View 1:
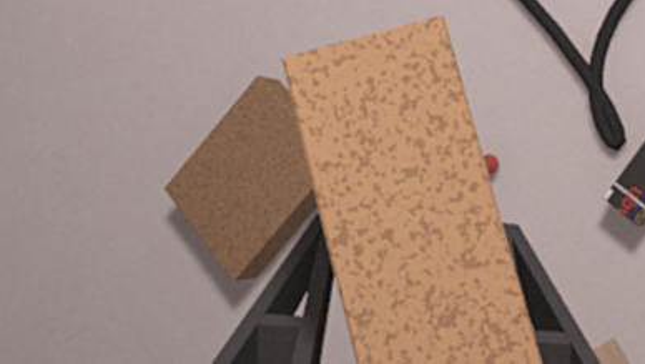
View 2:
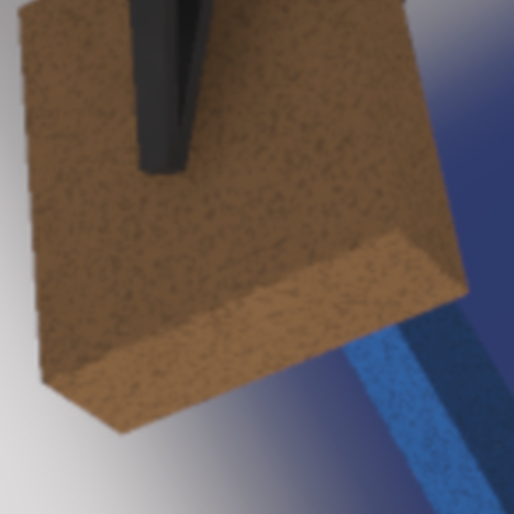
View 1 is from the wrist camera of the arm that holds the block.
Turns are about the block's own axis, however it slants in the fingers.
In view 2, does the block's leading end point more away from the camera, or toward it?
Toward

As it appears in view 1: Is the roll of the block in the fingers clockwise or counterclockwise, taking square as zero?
Counterclockwise

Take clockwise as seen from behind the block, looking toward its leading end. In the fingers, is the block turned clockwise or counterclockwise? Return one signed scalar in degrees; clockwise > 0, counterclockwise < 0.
-18
